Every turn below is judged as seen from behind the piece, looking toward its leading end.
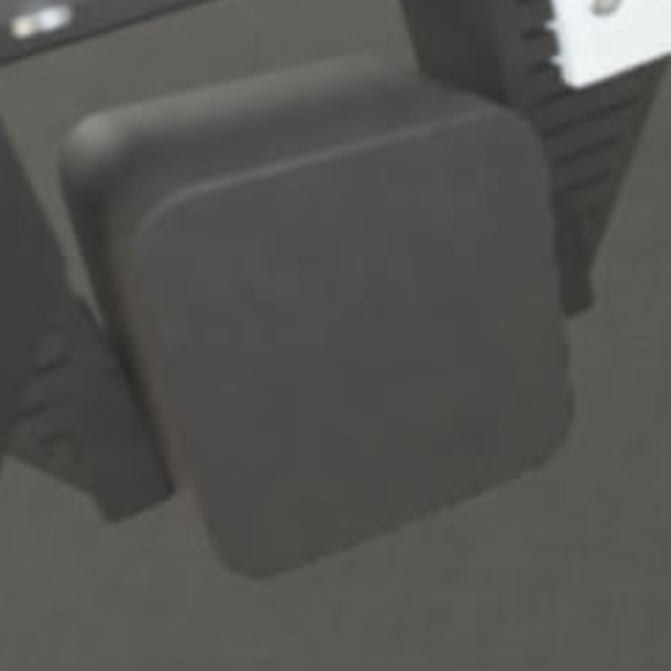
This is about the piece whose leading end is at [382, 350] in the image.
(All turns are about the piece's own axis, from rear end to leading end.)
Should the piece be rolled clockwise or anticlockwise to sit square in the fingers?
Clockwise
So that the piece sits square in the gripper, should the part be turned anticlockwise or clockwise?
Clockwise
